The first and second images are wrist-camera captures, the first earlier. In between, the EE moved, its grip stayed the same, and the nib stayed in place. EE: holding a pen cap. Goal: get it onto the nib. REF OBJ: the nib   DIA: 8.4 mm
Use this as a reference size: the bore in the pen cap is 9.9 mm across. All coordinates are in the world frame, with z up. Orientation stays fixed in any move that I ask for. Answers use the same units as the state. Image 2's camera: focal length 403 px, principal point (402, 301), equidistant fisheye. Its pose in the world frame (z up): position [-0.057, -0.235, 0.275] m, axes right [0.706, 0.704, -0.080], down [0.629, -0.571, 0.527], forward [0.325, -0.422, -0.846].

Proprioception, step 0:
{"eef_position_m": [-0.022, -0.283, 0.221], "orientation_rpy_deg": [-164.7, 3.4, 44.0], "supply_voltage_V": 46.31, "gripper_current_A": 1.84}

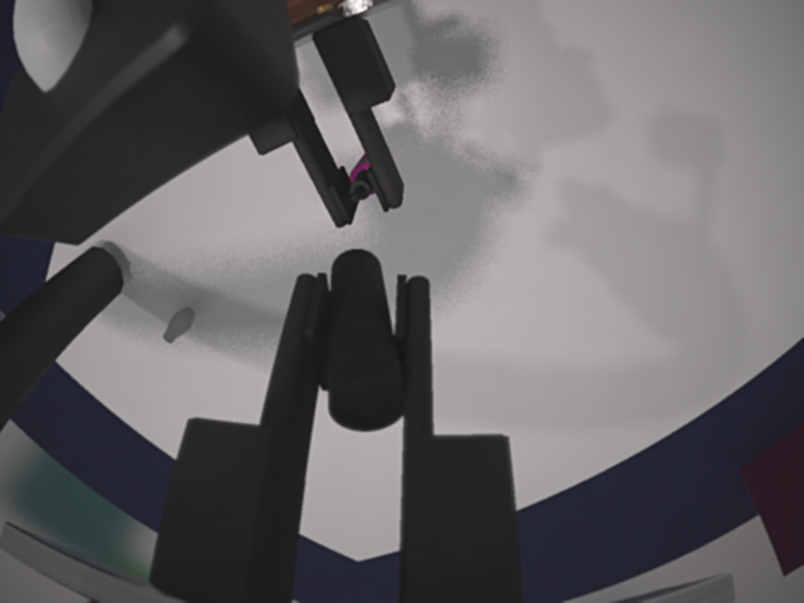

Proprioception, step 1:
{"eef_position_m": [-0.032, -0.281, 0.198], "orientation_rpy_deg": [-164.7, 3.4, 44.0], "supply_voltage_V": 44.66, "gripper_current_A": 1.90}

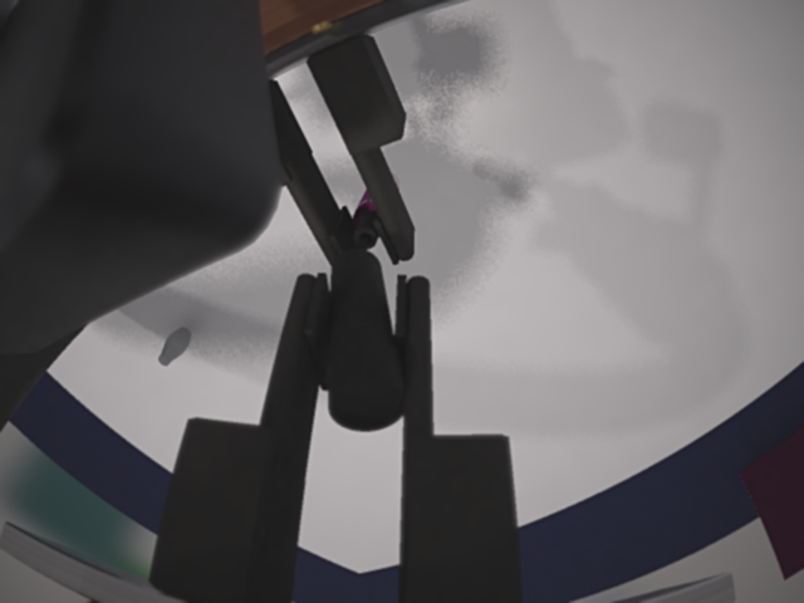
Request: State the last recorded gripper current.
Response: 1.90 A

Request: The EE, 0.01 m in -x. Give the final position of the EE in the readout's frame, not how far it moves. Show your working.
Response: Now at [-0.032, -0.281, 0.198]
Move by [-0.010, 0.000, 0.000]
x: -0.032 - 0.010 = -0.042
y: -0.281 + 0.000 = -0.281
z: 0.198 + 0.000 = 0.198
Answer: [-0.042, -0.281, 0.198]

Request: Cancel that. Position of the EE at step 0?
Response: [-0.022, -0.283, 0.221]
